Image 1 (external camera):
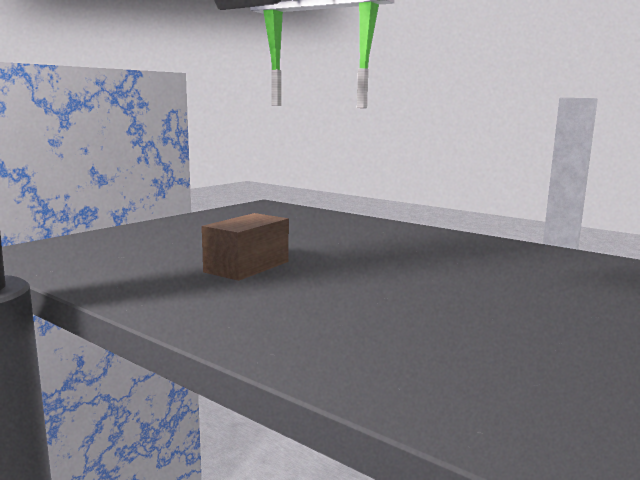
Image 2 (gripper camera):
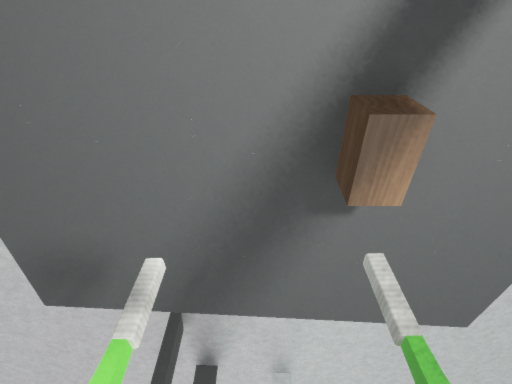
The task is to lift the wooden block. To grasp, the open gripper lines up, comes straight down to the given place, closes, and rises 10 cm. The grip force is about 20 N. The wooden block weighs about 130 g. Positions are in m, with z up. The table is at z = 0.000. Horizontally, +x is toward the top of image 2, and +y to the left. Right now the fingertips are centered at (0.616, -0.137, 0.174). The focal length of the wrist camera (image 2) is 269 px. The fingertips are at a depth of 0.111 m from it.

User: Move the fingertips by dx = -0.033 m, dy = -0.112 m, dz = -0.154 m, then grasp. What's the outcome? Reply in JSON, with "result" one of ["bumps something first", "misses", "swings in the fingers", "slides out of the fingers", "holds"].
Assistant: {"result": "holds"}

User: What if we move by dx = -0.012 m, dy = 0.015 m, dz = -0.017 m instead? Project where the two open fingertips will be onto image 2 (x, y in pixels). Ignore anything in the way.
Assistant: (148, 251) and (315, 247)

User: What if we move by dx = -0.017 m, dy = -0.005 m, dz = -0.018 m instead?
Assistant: (190, 256) and (353, 253)

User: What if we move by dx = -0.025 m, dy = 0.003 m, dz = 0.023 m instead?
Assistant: (152, 351) and (359, 348)

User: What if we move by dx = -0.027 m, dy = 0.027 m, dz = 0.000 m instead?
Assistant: (118, 299) and (291, 296)
